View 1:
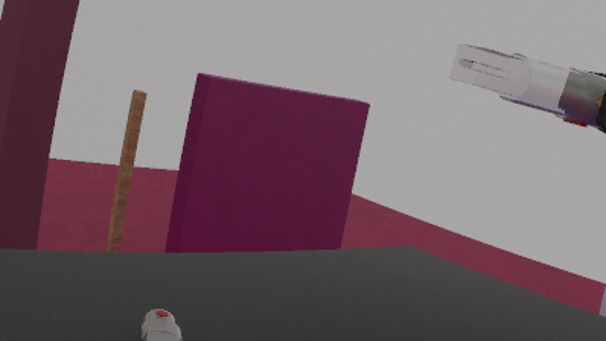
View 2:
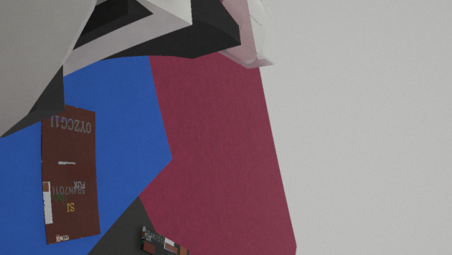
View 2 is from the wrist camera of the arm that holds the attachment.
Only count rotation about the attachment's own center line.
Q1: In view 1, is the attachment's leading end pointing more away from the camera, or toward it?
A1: Toward
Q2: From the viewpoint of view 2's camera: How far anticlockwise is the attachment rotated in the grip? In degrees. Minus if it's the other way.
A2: -4
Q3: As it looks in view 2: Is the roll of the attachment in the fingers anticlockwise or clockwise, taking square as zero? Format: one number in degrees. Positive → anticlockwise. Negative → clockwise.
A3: -4
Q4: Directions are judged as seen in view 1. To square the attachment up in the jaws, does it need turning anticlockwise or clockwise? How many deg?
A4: 4 degrees clockwise
